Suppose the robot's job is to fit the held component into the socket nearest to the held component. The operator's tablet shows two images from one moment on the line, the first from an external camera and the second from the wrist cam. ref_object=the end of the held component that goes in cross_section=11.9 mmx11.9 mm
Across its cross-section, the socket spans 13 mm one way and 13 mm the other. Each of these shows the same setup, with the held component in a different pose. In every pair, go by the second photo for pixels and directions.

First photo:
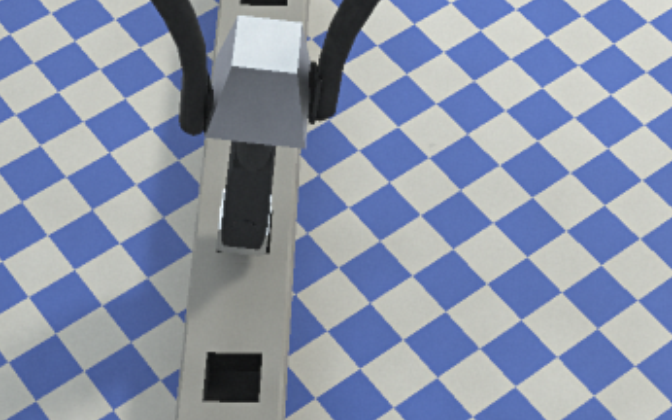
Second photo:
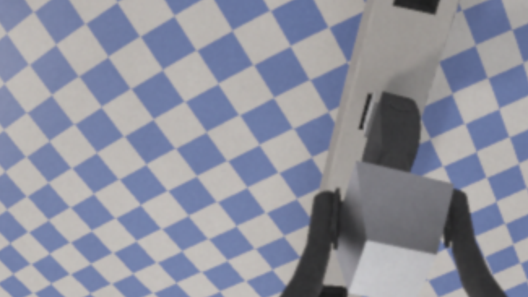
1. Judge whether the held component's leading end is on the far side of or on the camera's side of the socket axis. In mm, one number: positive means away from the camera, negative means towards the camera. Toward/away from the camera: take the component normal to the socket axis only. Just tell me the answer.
-3.6
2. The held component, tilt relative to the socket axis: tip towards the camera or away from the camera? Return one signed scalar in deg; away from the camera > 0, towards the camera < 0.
2
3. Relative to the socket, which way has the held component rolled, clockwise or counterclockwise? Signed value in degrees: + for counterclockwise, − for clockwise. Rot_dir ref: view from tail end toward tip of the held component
-1
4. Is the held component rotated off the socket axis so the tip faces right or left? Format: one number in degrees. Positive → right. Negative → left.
7
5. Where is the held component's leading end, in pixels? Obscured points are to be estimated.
(388, 106)
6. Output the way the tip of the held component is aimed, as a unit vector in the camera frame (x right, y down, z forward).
[-0.02, -0.58, 0.82]

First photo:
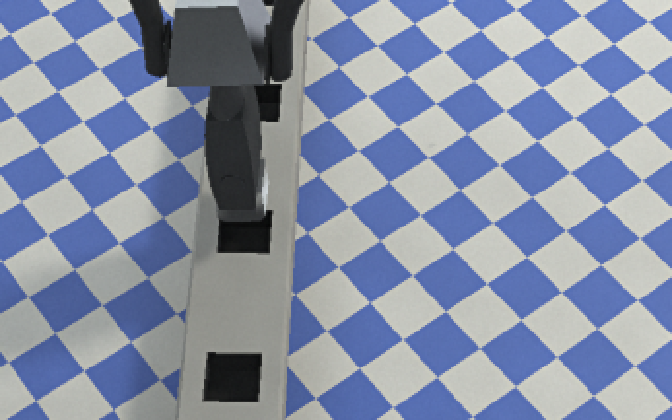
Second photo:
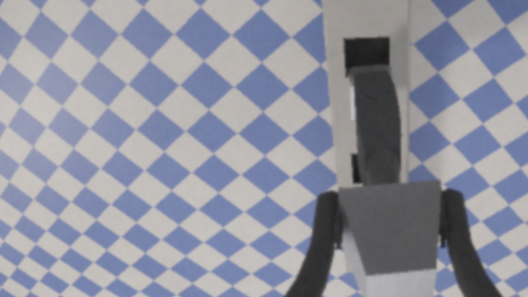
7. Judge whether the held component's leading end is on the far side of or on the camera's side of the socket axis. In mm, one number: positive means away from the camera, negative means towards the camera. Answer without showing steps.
6.1
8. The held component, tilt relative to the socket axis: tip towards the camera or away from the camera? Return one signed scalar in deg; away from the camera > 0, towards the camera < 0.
-8
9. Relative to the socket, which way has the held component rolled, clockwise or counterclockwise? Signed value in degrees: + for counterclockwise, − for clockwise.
0
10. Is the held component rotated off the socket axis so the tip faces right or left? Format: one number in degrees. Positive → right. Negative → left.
-4
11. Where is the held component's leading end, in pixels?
(369, 77)
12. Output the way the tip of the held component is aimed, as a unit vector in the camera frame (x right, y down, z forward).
[-0.13, -0.74, 0.66]

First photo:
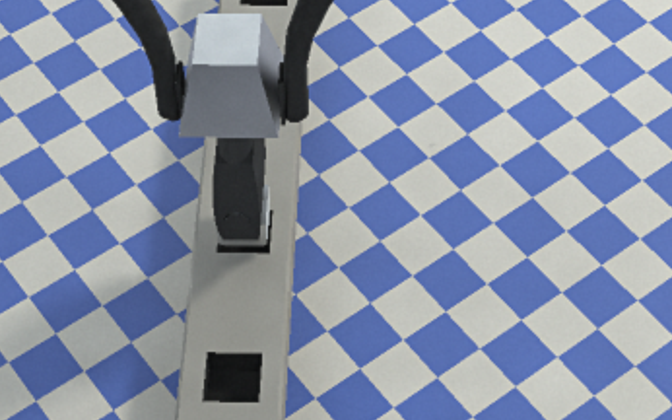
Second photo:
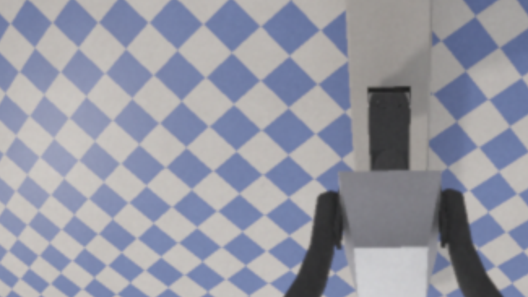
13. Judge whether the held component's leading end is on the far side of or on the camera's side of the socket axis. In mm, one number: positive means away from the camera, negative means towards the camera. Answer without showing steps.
-0.2
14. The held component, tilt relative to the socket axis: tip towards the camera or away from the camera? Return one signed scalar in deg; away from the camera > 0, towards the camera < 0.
0
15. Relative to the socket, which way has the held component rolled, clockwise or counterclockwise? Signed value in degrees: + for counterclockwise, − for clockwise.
0
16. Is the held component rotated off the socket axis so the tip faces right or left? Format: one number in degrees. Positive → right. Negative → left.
0
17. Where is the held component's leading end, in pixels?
(389, 105)
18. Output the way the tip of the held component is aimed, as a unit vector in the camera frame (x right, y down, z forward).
[-0.02, -0.58, 0.81]

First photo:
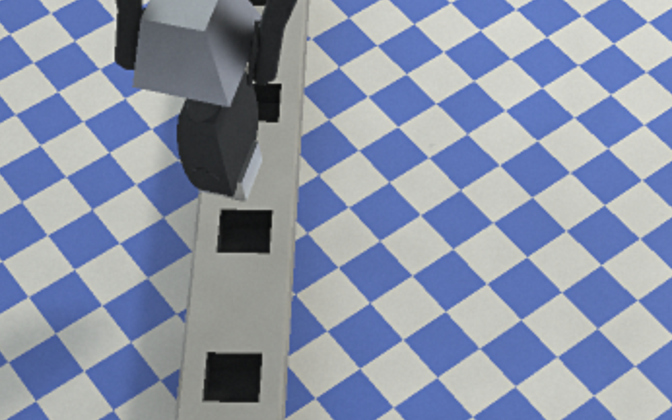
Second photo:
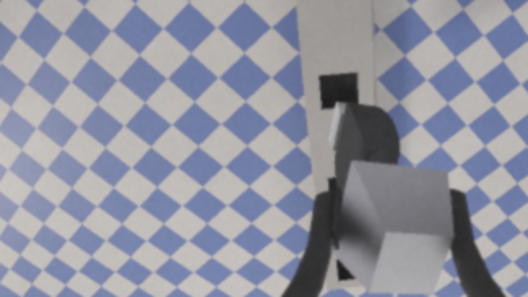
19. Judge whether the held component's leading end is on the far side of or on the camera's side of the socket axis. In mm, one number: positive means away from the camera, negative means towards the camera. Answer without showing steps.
0.2
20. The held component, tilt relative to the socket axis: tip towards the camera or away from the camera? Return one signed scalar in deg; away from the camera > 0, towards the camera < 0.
4
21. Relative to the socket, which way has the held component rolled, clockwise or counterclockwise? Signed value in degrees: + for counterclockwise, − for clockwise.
-16
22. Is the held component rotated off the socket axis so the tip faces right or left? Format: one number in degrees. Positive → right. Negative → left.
-5
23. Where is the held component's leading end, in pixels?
(350, 118)
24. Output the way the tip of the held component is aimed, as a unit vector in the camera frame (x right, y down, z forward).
[-0.24, -0.50, 0.83]

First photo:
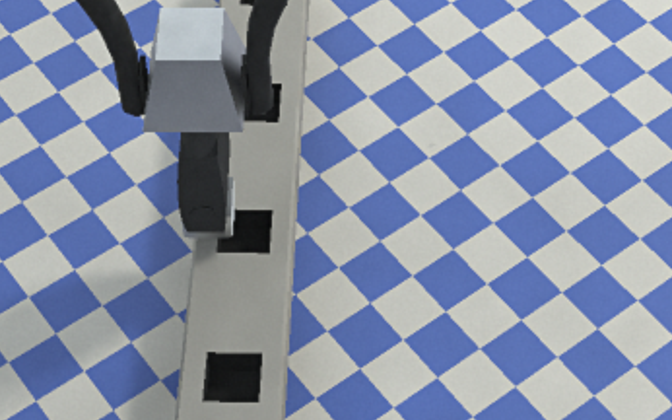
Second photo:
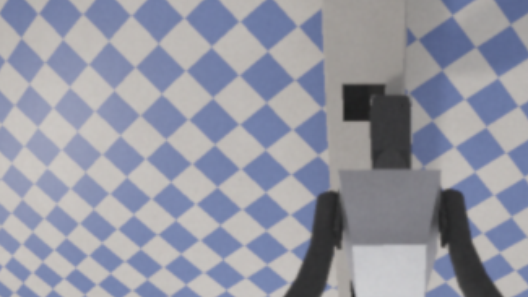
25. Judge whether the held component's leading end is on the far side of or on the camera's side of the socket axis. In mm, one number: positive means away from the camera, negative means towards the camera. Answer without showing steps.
0.7
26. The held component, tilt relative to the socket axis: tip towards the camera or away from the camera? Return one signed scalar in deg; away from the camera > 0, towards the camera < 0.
0
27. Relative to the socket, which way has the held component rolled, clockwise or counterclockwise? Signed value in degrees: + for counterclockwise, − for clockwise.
2
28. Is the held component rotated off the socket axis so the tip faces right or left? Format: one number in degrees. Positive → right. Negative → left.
1
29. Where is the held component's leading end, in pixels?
(391, 108)
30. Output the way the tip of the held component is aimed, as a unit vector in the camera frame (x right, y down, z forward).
[0.00, -0.56, 0.83]

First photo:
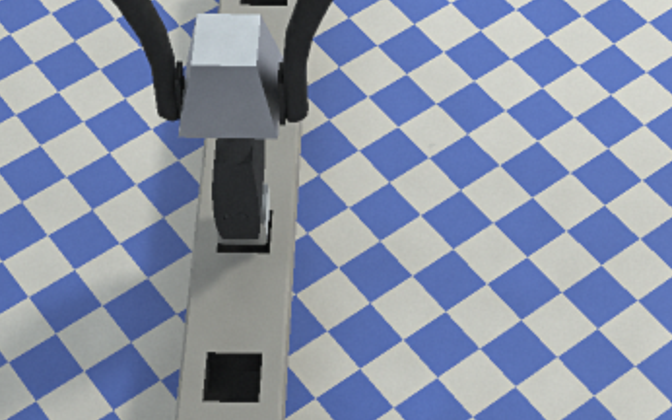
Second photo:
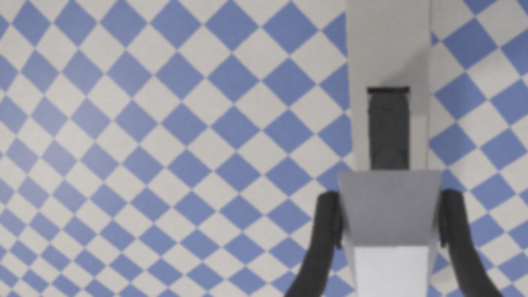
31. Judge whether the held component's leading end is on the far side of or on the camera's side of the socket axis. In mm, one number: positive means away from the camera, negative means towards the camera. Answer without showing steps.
0.0
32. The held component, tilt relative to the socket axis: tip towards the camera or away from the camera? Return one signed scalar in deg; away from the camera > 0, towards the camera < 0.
0
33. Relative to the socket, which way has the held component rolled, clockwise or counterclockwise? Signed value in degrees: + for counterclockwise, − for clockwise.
0
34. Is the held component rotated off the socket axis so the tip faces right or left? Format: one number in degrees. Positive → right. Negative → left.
0
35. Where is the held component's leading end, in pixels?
(388, 106)
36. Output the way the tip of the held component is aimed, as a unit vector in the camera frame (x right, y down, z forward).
[-0.02, -0.58, 0.82]
